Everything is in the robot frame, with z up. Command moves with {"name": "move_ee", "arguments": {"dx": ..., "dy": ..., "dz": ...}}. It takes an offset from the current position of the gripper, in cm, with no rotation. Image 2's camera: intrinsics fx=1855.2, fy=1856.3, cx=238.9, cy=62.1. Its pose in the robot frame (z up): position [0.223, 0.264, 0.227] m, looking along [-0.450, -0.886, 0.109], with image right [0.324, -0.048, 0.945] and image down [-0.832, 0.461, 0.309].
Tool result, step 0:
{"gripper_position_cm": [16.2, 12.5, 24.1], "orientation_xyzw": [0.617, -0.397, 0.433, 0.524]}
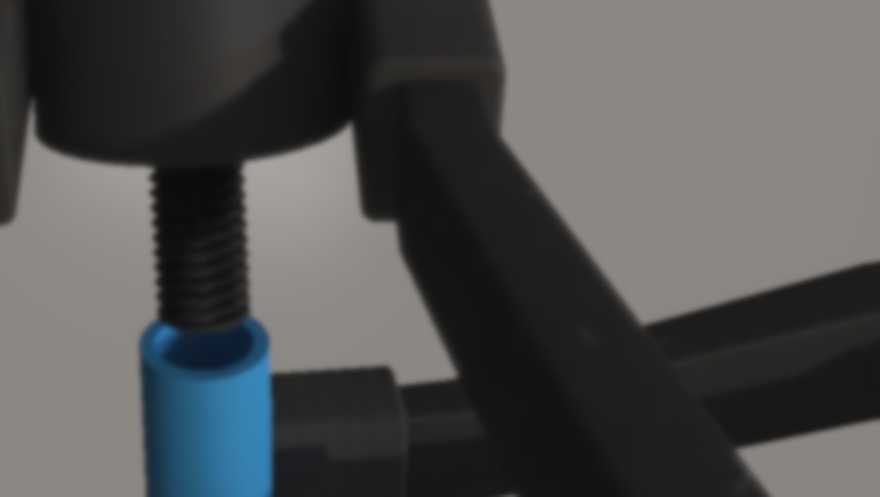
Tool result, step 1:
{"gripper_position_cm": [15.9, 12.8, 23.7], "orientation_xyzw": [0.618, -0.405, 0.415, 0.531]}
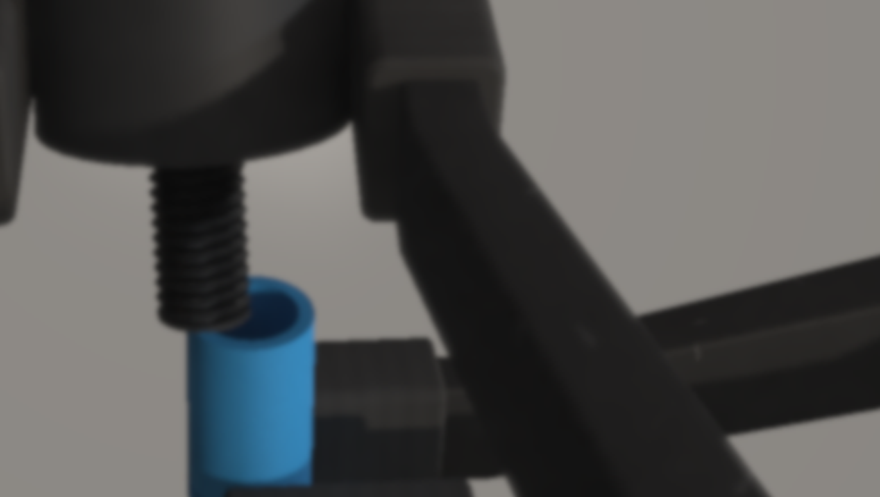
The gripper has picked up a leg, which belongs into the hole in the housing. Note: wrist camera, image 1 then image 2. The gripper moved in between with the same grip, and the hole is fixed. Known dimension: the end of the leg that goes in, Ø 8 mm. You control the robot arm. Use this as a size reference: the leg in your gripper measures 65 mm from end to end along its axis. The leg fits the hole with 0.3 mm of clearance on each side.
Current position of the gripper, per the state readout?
[15.9, 12.8, 23.7]
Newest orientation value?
[0.618, -0.405, 0.415, 0.531]
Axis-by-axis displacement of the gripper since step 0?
[-0.3, 0.3, -0.4]
